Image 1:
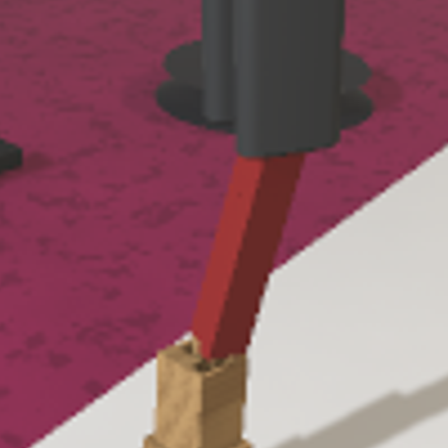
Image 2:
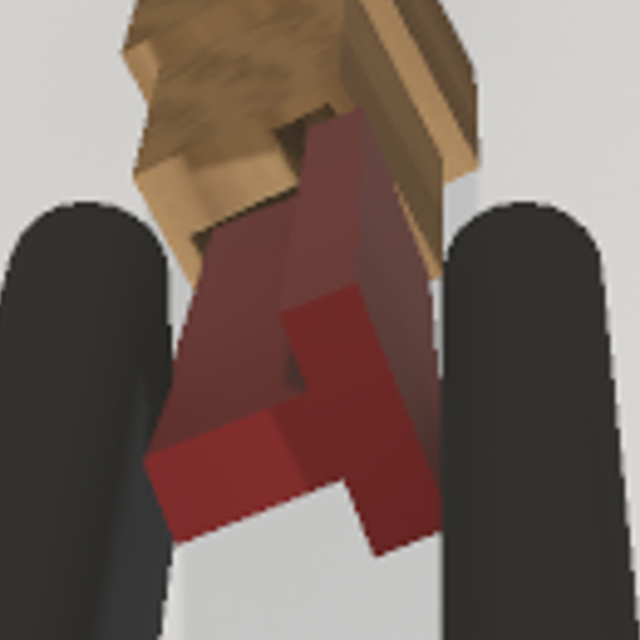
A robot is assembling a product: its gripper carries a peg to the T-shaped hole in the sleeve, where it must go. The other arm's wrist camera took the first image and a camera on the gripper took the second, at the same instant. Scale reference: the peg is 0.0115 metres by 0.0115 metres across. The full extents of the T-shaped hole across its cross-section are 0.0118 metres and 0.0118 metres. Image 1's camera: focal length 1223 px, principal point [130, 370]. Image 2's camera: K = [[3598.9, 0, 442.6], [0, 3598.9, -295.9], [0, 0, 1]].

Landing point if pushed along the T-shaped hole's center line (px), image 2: [312, 207]
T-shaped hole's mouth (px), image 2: [288, 226]

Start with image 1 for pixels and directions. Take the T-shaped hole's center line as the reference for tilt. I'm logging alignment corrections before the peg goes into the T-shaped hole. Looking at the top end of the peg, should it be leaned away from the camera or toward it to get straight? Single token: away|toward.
toward

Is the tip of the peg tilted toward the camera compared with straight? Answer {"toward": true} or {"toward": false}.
{"toward": true}

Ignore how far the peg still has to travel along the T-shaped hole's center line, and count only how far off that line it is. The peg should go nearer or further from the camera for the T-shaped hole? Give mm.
Further, 1.1 mm.

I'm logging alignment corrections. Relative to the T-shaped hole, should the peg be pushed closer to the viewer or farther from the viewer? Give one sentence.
It should be pushed farther from the viewer.
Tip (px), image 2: [311, 225]
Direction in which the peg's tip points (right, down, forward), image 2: [-0.02, 0.00, 1.00]
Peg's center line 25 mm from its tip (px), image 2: [302, 292]

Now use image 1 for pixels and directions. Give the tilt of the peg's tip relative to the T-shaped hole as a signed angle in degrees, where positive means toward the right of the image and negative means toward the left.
-11°

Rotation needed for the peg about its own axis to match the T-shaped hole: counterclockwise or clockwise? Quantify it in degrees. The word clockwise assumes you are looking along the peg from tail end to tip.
5° counterclockwise

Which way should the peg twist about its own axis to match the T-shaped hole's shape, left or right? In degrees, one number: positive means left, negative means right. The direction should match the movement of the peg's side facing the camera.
-5
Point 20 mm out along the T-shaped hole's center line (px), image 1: [208, 275]
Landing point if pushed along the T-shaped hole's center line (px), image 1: [210, 357]
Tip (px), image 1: [211, 344]
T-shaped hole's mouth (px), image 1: [203, 354]
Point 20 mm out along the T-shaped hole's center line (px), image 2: [275, 343]
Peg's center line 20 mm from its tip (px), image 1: [234, 264]
